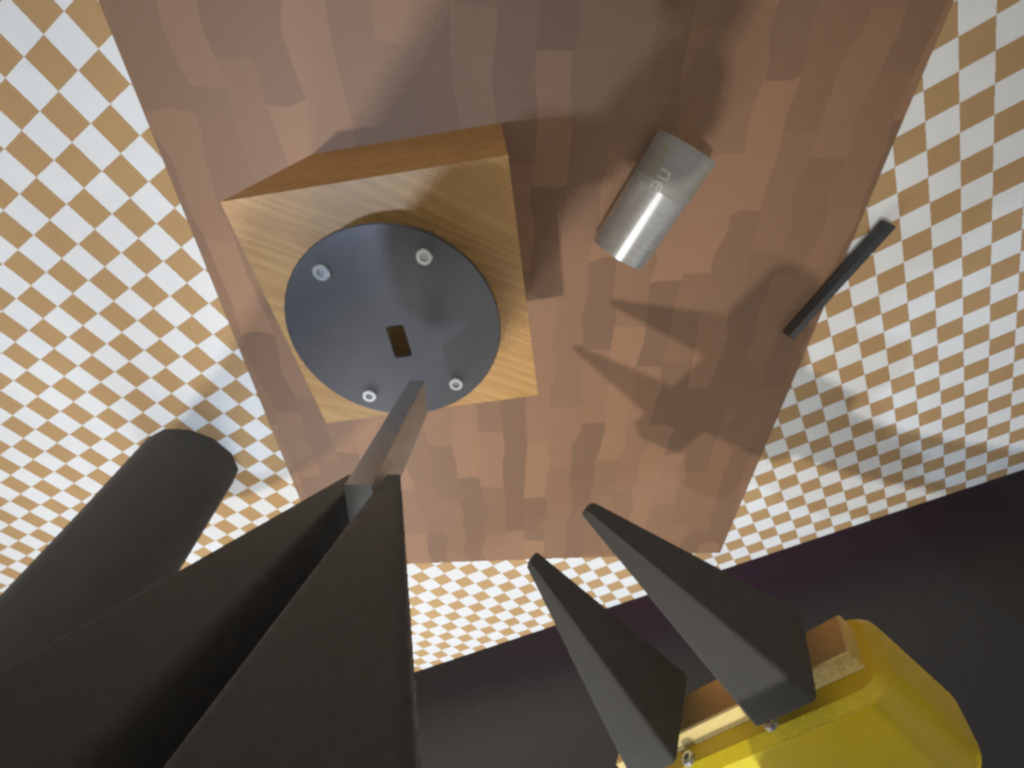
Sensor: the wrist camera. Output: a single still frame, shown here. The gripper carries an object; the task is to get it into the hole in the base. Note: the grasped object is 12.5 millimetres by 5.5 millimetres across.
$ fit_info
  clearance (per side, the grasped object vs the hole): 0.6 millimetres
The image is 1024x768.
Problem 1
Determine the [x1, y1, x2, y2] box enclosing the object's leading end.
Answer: [408, 380, 427, 414]
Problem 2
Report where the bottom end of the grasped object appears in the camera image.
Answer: [418, 397]
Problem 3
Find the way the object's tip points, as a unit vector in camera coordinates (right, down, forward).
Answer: [0.00, -0.33, 0.94]
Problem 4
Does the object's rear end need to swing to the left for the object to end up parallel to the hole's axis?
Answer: No
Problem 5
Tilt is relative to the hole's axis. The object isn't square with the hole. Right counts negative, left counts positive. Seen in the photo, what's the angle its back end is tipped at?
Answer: 7°
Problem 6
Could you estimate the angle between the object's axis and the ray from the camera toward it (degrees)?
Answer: 23°
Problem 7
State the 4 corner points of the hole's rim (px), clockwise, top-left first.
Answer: [385, 327], [402, 324], [412, 355], [395, 358]
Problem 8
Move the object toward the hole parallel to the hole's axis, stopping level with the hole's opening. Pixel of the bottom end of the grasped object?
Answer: [427, 355]
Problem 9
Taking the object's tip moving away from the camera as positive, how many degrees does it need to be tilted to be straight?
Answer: -15°
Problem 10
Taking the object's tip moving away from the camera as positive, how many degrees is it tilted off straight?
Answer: 15°
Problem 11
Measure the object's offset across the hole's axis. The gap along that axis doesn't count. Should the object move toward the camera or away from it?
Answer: toward
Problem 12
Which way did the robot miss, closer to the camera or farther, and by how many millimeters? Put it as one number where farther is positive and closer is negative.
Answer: +2.6 mm
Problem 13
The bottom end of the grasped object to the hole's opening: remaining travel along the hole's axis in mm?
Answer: 27.6 mm
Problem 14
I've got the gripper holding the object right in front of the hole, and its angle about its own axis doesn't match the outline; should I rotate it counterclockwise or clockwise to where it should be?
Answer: Rotate it 8° counterclockwise.
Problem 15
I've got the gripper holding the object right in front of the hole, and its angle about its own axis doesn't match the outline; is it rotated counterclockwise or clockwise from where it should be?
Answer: It's rotated 8° clockwise from where it should be.
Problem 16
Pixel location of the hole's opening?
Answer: [399, 341]
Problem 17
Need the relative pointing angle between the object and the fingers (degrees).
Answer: 0°
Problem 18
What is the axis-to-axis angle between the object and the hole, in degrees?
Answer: 16°
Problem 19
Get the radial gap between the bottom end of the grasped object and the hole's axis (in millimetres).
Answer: 11.7 mm
